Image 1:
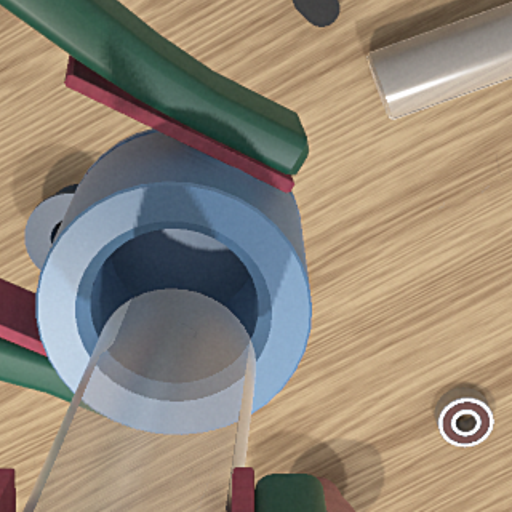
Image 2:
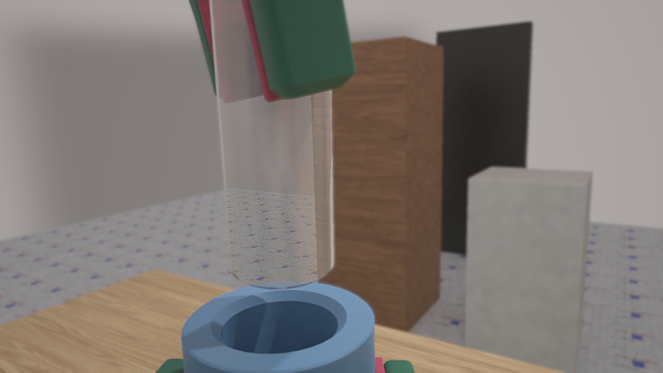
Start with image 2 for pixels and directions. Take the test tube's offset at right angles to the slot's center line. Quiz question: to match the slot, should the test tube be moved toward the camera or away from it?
Toward it
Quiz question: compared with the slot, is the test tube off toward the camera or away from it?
Away from it
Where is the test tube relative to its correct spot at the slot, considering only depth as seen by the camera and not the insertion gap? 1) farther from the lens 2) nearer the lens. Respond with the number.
1
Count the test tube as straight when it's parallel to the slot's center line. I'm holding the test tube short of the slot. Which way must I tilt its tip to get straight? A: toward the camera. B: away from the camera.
A
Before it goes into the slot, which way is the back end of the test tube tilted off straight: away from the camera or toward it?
The back end is tilted 4° toward the camera.
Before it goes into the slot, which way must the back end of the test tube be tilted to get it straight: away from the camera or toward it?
The back end must be tilted 4° away from the camera.
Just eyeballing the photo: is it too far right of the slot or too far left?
It's too far right.
